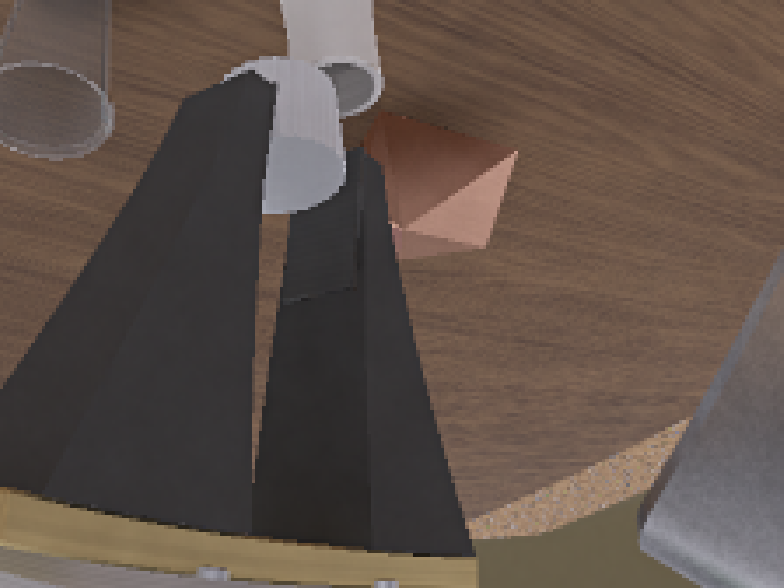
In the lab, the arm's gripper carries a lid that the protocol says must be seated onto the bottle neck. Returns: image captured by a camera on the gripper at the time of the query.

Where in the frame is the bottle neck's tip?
(338, 89)

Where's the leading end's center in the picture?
(275, 100)

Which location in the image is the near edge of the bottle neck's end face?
(336, 57)

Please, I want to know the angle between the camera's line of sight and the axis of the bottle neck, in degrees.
48.2 degrees

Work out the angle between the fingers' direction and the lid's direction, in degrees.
12.8 degrees

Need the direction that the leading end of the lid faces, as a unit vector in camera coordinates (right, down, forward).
[-0.20, -0.75, 0.64]

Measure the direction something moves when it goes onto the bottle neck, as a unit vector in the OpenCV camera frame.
[-0.19, -0.74, 0.64]

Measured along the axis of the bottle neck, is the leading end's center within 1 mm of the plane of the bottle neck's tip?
yes

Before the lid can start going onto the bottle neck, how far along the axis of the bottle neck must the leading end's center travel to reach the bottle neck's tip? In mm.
0.8 mm

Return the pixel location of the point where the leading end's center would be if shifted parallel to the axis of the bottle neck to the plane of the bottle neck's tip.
(274, 96)

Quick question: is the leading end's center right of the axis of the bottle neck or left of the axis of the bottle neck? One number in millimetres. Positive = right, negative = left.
-11.6

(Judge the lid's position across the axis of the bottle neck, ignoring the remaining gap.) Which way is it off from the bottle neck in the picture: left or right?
Left

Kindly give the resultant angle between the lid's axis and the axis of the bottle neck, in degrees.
0.4 degrees
